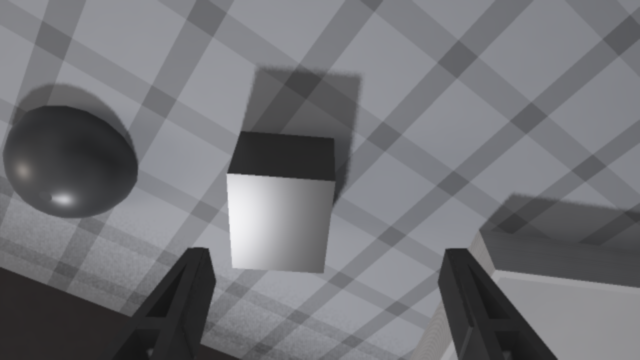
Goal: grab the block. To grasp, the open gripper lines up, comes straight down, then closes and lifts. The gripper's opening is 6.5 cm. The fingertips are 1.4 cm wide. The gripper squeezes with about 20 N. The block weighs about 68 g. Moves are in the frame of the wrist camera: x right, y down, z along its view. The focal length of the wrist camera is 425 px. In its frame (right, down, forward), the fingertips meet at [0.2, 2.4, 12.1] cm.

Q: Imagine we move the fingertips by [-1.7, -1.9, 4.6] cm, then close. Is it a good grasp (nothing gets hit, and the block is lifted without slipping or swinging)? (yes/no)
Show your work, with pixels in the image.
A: Open fingertips: [199, 193] and [363, 193]
Their height above the table: 3.5 cm
Way in: clear.
Between the pads: nothing. They close 0.2 cm short of it.
Answer: no
